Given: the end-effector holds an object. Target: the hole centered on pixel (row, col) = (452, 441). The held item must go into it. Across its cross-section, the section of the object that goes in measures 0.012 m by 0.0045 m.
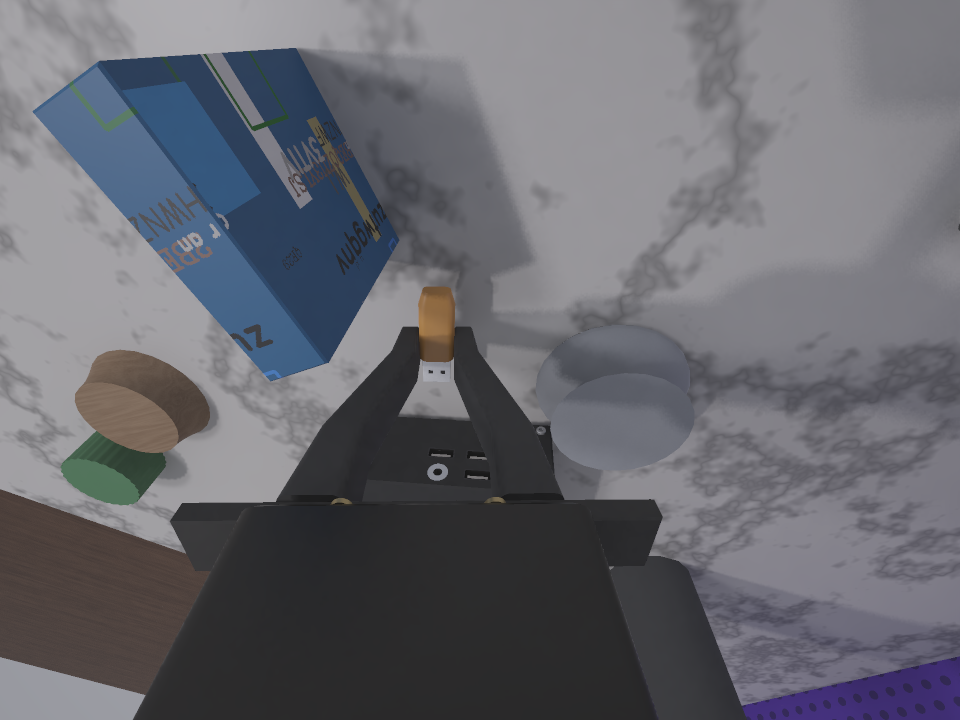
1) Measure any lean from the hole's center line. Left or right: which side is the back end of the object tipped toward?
Right
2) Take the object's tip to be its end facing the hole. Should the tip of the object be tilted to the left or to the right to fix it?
The tip should be tilted to the right.
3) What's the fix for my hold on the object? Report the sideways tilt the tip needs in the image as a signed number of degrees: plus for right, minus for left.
3°
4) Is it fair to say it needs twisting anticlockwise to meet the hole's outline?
No
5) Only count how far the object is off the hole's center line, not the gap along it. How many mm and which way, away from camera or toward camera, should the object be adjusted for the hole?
4.8 mm toward the camera.
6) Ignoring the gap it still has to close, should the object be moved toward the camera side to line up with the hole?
Yes
